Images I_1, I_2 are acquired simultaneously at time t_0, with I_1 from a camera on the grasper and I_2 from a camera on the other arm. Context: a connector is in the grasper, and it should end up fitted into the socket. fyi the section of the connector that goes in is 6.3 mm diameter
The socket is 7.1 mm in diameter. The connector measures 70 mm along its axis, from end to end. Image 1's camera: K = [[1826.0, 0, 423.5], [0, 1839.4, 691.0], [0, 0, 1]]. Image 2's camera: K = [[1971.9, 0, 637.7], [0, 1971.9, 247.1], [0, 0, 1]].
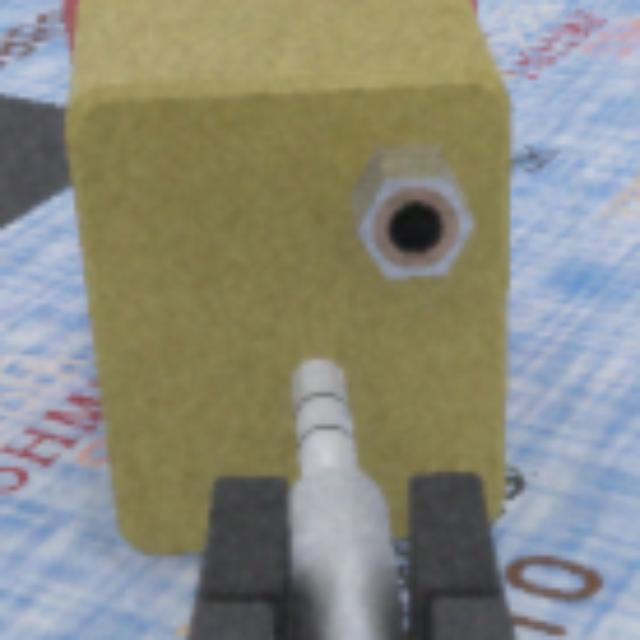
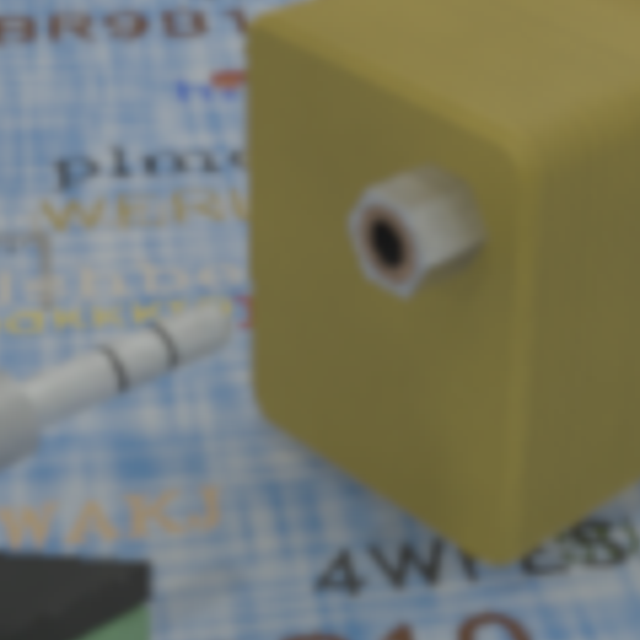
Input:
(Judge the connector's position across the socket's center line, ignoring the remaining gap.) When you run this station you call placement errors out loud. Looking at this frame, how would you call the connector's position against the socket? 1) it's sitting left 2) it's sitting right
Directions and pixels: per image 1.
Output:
1
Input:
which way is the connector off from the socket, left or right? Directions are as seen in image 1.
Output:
left
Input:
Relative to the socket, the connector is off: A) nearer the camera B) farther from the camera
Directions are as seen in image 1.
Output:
B
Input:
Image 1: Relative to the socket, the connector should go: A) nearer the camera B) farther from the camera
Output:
A
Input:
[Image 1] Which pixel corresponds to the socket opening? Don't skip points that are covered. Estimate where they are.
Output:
(415, 228)
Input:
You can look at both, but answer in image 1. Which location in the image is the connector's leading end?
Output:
(318, 379)
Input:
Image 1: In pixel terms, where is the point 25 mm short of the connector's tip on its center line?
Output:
(331, 488)
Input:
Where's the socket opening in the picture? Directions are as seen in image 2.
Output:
(387, 244)
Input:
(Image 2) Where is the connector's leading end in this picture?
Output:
(219, 322)
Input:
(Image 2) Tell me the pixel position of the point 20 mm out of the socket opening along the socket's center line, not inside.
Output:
(262, 300)
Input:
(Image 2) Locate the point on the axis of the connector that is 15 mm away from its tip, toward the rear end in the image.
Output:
(120, 365)
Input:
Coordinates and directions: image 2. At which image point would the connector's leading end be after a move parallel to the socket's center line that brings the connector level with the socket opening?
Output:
(314, 279)
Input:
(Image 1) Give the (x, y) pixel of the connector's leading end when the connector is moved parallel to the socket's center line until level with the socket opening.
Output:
(309, 320)
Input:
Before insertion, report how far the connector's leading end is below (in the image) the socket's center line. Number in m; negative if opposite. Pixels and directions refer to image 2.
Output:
0.000
